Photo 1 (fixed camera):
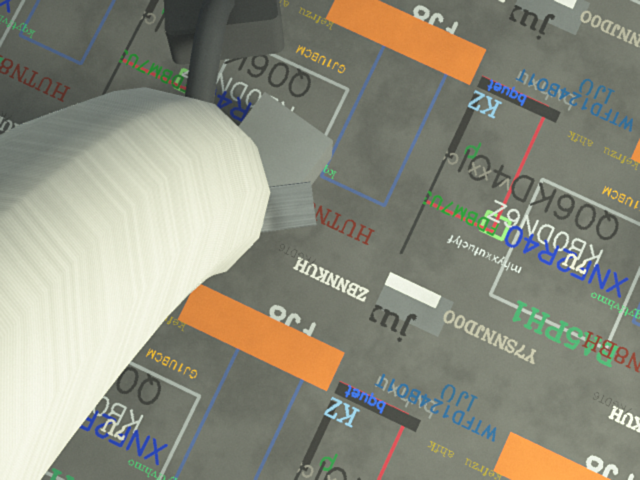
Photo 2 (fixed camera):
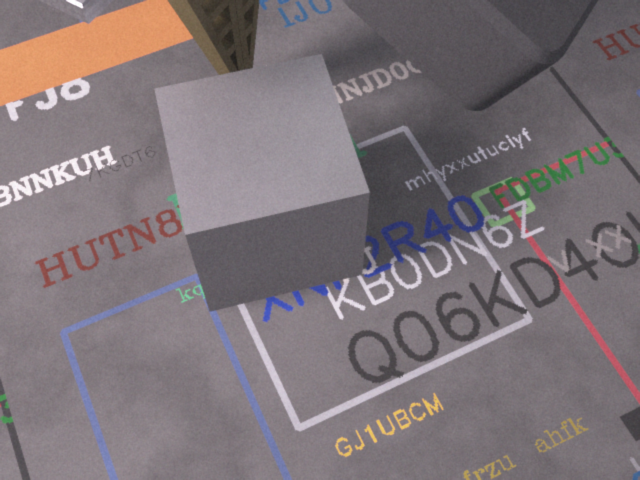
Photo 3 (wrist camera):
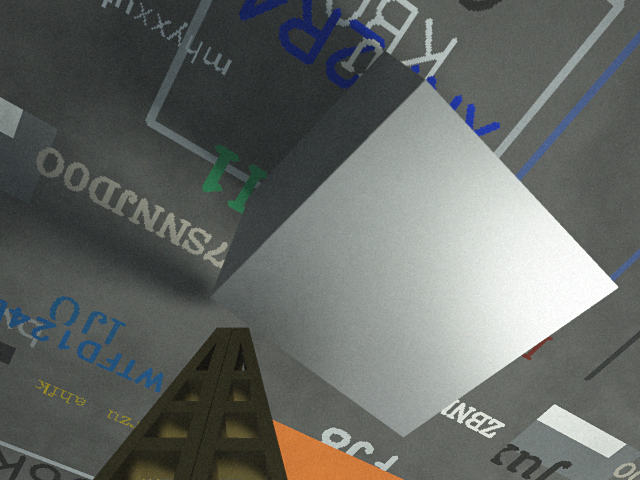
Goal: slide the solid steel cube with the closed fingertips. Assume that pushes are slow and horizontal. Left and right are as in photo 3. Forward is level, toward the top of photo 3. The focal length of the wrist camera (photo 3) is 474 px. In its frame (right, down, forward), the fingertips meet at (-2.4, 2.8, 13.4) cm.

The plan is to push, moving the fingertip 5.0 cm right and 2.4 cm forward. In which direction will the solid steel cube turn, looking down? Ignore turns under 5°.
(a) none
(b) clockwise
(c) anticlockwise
c

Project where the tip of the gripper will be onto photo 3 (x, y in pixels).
(418, 263)

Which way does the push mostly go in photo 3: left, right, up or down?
right

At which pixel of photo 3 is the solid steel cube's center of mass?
(393, 231)

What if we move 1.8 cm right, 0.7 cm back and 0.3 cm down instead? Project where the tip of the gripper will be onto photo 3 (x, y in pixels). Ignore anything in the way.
(300, 348)

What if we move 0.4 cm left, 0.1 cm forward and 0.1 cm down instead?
(219, 331)
